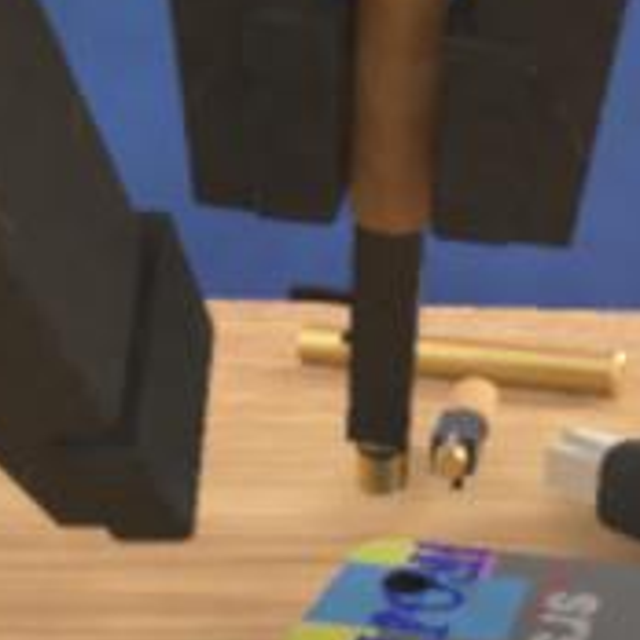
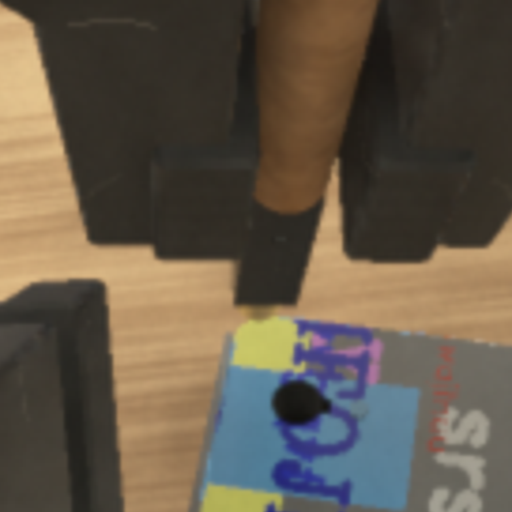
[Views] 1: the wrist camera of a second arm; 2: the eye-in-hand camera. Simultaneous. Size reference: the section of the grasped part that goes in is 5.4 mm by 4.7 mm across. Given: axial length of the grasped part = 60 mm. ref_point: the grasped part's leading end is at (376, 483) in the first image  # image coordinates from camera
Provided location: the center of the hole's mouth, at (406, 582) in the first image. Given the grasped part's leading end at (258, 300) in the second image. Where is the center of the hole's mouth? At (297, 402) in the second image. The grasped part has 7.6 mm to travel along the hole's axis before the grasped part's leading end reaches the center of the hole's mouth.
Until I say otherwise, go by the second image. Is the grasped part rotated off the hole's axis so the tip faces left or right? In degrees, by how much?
left, 5.7°
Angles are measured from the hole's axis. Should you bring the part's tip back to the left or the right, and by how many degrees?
The right, 5.7°
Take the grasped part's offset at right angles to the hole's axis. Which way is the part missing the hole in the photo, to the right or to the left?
It's missing it to the left.
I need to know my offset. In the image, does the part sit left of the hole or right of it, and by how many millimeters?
Left of it, 4 mm
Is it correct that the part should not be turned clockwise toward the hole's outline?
No
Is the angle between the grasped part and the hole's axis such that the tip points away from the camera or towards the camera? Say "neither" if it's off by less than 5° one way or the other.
away
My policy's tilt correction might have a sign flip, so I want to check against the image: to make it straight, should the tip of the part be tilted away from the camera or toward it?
The tip should be tilted toward the camera.
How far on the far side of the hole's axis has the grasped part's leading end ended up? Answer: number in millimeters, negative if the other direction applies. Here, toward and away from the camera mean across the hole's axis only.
7
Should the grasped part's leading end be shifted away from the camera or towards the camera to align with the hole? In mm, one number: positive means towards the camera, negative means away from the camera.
7
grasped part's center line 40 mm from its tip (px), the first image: (399, 73)
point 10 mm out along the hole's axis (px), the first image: (405, 489)
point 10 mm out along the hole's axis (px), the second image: (298, 348)
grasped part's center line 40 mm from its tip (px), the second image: (301, 83)
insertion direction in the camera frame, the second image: [0.09, 0.53, 0.84]
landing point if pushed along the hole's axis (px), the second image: (259, 341)
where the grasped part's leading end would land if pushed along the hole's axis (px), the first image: (378, 550)
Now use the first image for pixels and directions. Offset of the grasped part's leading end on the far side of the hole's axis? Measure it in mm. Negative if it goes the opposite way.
8
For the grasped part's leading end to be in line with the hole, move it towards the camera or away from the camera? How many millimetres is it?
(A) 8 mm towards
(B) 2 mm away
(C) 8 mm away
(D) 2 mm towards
A
